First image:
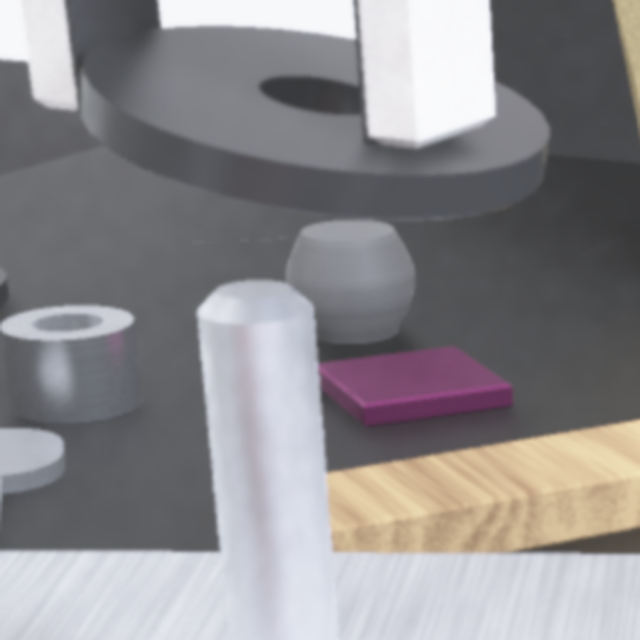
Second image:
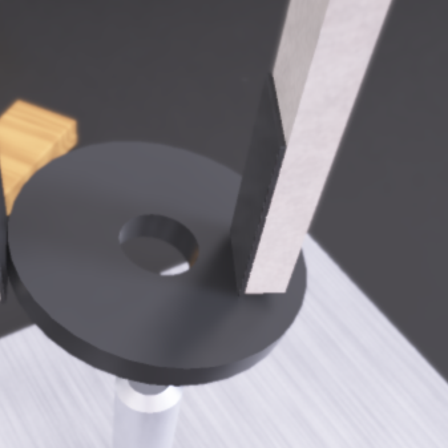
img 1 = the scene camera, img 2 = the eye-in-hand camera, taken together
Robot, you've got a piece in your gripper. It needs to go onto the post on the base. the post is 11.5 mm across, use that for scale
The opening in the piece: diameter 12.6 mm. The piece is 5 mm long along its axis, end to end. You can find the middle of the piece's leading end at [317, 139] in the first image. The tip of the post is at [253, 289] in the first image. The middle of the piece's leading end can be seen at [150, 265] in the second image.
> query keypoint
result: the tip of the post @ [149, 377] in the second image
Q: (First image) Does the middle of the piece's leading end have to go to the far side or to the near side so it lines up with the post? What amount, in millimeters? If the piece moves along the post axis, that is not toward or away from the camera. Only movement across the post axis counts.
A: near side, 10.1 mm
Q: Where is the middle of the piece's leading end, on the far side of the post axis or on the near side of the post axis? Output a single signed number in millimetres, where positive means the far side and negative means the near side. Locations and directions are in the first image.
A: 10.1
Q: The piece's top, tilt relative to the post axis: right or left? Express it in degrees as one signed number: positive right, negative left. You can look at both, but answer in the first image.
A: 9
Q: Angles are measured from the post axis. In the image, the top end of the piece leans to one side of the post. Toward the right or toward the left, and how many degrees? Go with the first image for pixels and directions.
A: Toward the right, 9°
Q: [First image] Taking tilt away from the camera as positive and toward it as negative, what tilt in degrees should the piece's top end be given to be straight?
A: +7°
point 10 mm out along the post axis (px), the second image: [154, 339]
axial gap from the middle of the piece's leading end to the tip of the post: 12.8 mm
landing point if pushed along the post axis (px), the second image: [145, 318]
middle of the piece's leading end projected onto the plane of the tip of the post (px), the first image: [326, 262]
